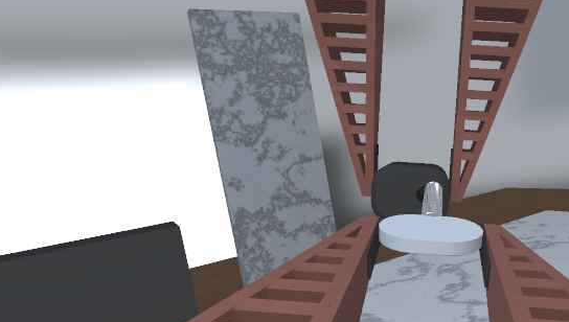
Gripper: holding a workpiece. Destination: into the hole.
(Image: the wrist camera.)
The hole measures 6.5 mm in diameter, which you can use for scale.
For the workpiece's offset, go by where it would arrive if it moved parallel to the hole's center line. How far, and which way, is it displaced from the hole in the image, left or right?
3 mm right
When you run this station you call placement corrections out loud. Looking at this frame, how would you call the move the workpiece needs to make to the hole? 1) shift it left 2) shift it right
1
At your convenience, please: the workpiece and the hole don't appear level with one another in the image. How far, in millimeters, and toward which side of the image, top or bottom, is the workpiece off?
Toward the top, 3 mm
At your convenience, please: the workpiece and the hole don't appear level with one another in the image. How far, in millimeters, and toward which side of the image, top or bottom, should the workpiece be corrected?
Toward the bottom, 3 mm
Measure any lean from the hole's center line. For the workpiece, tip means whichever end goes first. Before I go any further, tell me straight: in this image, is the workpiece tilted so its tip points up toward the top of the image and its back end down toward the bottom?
Yes
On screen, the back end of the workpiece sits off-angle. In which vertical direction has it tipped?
Down
